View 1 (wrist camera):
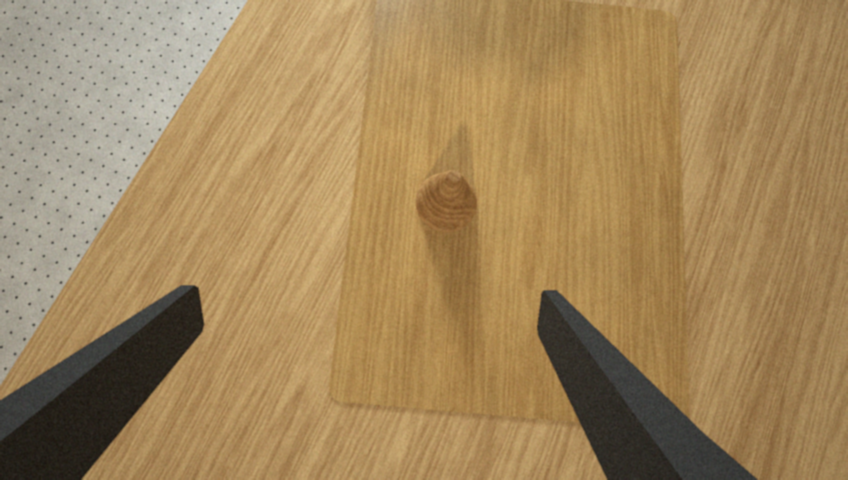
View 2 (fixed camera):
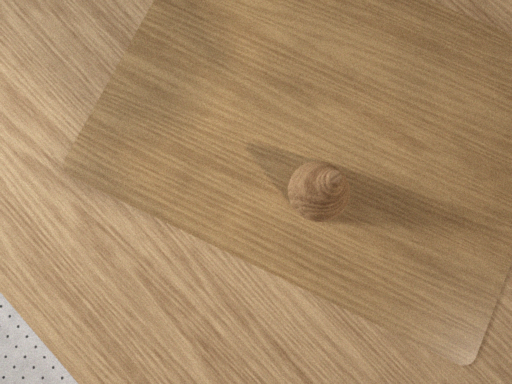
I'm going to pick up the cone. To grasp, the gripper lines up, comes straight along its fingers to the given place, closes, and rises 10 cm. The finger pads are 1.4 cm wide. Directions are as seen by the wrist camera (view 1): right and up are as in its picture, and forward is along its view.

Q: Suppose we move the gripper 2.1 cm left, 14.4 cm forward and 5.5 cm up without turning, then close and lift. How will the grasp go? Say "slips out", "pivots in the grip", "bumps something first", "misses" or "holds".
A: bumps something first

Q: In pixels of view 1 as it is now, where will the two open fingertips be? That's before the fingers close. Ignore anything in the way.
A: (290, 179) and (442, 182)

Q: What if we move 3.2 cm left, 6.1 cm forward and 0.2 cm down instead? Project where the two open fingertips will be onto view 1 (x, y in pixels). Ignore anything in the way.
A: (200, 287) and (423, 290)

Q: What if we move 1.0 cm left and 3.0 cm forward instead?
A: (218, 292) and (487, 296)

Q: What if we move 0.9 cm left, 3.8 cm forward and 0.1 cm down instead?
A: (231, 291) and (486, 295)

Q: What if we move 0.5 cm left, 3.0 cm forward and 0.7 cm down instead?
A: (232, 314) and (501, 317)

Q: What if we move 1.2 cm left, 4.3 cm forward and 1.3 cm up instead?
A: (229, 252) and (476, 256)

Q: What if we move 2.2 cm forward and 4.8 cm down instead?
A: (237, 443) and (521, 444)

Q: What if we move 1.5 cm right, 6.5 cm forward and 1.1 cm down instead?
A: (317, 309) and (533, 311)

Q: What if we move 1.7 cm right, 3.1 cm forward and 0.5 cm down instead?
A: (299, 305) and (565, 309)
